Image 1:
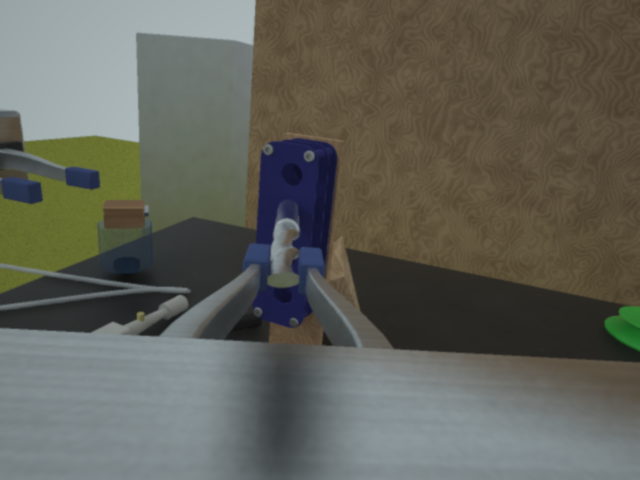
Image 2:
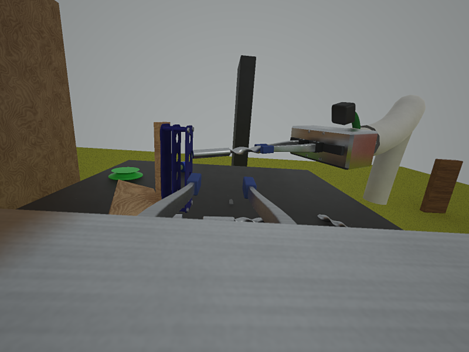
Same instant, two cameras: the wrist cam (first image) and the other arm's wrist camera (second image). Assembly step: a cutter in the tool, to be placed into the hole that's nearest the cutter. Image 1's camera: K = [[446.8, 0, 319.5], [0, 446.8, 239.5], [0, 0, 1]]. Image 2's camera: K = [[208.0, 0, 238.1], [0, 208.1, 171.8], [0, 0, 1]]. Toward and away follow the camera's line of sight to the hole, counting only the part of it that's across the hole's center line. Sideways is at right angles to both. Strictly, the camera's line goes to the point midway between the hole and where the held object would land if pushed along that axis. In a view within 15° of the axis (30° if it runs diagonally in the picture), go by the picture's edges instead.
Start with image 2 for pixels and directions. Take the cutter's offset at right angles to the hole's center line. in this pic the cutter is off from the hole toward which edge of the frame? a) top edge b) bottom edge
a
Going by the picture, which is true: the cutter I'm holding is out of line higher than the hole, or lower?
higher
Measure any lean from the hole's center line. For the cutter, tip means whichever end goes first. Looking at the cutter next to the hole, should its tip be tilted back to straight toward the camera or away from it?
Its tip should be tilted back away from the camera.
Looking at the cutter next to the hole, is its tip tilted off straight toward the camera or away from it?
Its tip is tilted off toward the camera.
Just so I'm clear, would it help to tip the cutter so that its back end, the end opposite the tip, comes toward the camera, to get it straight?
Yes
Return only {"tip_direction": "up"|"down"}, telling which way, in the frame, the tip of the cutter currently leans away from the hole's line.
{"tip_direction": "down"}
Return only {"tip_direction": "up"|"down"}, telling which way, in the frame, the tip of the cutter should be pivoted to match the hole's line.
{"tip_direction": "up"}
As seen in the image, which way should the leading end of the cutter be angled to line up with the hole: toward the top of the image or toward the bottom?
top
